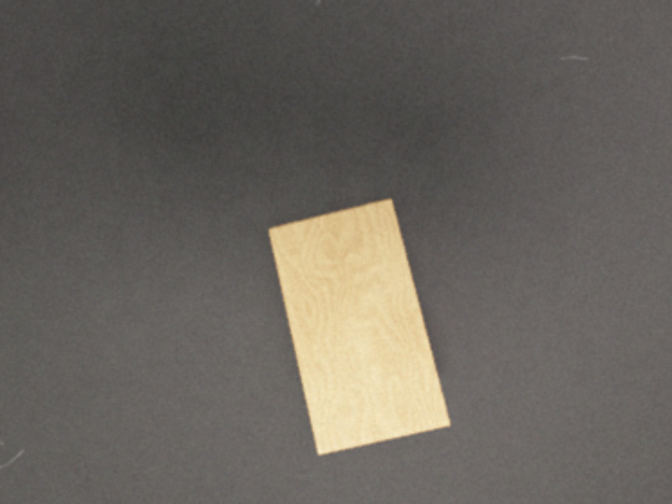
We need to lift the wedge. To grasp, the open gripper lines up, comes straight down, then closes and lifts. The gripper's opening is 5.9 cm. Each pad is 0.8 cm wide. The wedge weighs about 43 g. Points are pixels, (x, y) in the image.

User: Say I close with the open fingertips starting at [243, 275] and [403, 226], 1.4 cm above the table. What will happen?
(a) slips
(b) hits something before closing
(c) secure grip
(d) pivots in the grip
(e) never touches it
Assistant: e
